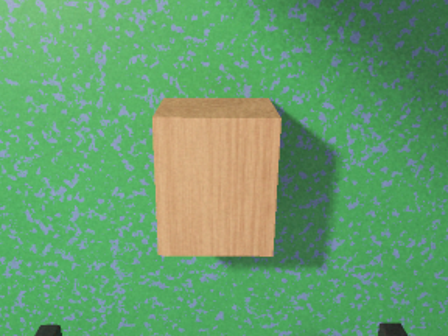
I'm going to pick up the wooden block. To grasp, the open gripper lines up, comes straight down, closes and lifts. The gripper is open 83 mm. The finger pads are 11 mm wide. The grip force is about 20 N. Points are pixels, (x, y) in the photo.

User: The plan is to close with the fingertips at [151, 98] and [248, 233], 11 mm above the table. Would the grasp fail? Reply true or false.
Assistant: false
